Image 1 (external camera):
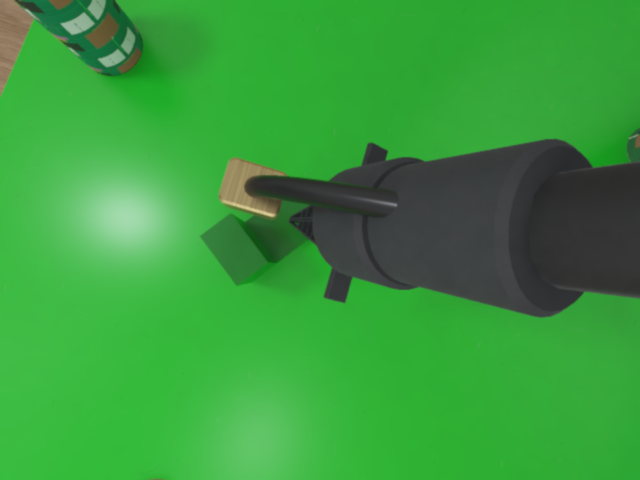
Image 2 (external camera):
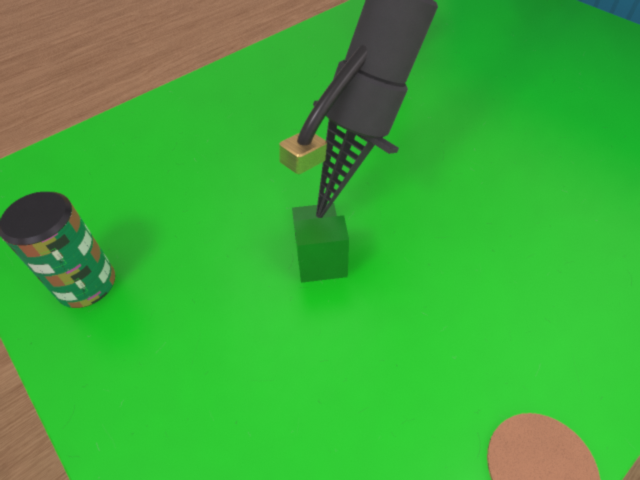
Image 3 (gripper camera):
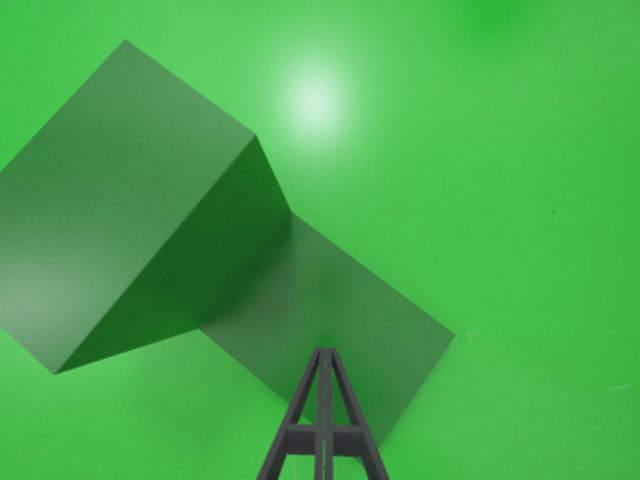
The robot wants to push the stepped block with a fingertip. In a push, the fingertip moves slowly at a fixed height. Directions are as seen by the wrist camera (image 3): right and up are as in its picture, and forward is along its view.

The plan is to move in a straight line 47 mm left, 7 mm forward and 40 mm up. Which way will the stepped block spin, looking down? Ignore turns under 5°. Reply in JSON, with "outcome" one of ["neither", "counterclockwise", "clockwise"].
{"outcome": "neither"}
